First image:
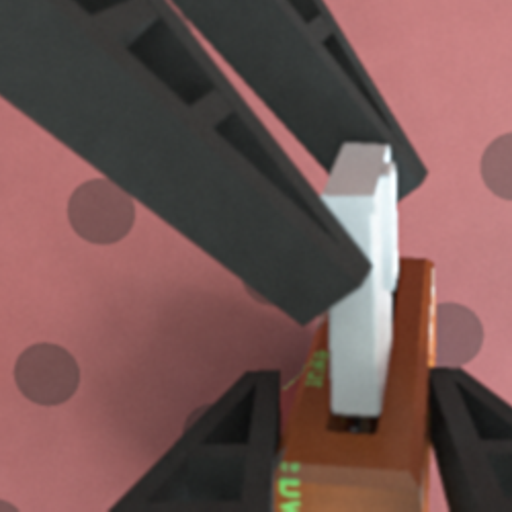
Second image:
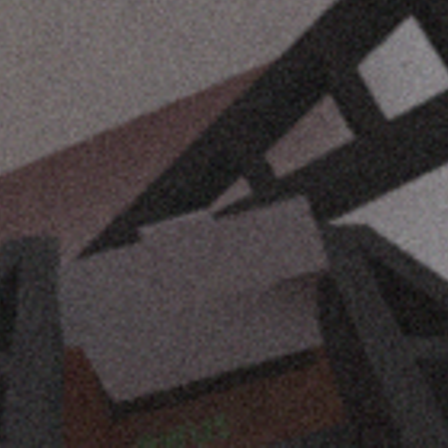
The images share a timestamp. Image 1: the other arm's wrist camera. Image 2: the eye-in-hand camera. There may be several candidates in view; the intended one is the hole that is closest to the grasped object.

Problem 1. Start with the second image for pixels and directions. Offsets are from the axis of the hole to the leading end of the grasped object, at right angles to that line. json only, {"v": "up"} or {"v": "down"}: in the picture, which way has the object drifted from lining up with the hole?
{"v": "up"}
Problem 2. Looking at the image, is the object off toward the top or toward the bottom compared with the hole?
It's off toward the top of the image.
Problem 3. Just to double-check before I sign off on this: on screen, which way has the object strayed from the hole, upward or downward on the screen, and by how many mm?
Upward, 0.9 mm
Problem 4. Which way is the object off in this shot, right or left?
It's off to the right.
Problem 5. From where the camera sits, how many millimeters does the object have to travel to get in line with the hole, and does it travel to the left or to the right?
0.9 mm, to the left
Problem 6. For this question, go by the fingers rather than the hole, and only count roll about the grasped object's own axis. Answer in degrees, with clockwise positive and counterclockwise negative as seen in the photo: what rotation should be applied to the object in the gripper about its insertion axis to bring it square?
+11°
